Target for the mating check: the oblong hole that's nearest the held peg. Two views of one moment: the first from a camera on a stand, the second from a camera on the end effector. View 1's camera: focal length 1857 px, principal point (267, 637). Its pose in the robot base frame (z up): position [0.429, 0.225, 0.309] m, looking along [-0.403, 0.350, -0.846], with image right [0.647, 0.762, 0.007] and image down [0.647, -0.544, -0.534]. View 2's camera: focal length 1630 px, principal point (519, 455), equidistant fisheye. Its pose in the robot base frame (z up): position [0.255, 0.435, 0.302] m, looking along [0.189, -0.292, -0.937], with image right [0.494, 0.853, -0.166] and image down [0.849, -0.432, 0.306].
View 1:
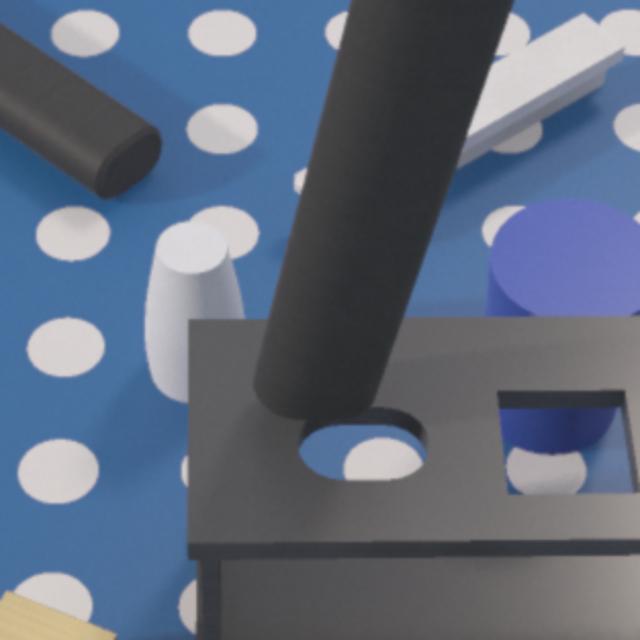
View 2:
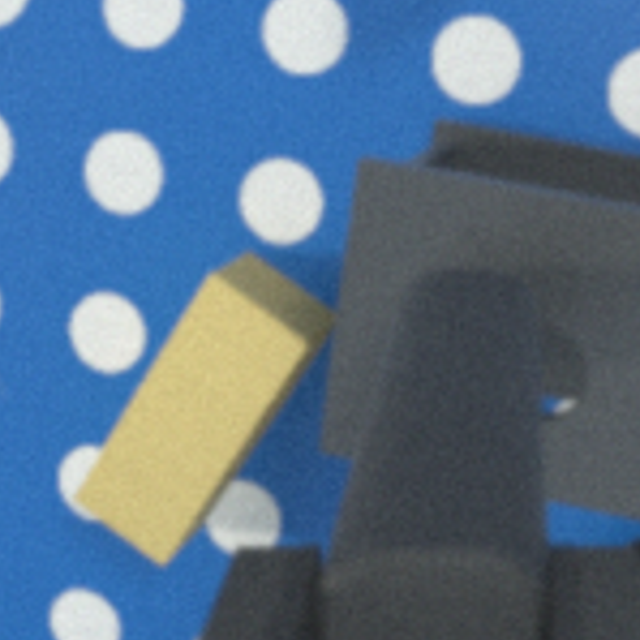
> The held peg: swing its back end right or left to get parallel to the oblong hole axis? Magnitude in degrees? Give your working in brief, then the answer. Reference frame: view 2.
Tip at (468, 314)
50 mm back along its center line: (455, 415)
If it were straight, that would be at (389, 404)
The difference has a component of 65.5 px right
At about 7.88 px/mm, that's 65.5 / 7.88 = 8.3 mm
Its back end leans asin(8.3 / 50) = 10° that way, so its tip points left
Answer: 10° left

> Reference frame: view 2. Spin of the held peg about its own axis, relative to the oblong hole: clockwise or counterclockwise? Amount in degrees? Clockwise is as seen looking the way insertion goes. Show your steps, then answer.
Across its tip, its midline runs from (406, 314) to (530, 314)
Matched to the oblong hole, that would run from (406, 304) to (529, 323)
So it's rolled about 9° counterclockwise
Answer: 9° counterclockwise

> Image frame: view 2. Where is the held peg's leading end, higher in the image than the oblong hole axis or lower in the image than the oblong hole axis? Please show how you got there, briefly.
Tip at (468, 314), oblong hole at (517, 369)
Gap along the axis ≈ 4.0 mm
Pushed straight in, it lands at (473, 308)
Its miss has a component of 59.7 px toward the top of the picture
Scale that way ≈ 6.23 px/mm
Offset = 59.7 / 6.23 = 9.6 mm
Answer: Higher

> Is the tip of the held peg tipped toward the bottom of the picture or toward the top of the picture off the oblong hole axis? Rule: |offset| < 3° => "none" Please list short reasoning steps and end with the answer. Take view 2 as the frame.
Tip at (468, 314)
50 mm back along its center line: (455, 415)
If it were straight, that would be at (389, 404)
The difference has a component of 9.4 px toward the bottom of the picture
At about 7.74 px/mm, that's 9.4 / 7.74 = 1.2 mm
Its back end leans asin(1.2 / 50) = 1° that way, so its tip points toward the top of the picture
Answer: none

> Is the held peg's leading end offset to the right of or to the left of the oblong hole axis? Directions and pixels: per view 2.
Left

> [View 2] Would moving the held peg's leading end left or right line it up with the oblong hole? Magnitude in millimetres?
7.0 mm right

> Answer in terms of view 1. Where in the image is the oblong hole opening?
(363, 443)

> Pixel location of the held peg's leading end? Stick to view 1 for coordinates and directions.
(313, 390)

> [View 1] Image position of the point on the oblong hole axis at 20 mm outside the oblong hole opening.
(370, 365)

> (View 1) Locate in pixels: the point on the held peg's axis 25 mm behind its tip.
(344, 289)

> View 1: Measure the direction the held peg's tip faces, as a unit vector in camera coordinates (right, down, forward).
[-0.18, 0.53, 0.83]

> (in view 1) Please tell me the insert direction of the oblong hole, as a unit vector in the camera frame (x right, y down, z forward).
[-0.01, 0.53, 0.85]

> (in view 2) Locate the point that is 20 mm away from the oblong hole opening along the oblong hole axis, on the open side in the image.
(494, 405)

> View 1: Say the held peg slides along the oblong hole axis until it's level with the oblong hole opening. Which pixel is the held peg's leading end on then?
(312, 405)

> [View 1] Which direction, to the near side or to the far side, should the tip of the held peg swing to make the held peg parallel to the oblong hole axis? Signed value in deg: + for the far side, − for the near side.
1

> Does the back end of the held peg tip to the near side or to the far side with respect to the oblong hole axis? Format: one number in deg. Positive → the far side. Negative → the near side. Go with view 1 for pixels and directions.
1
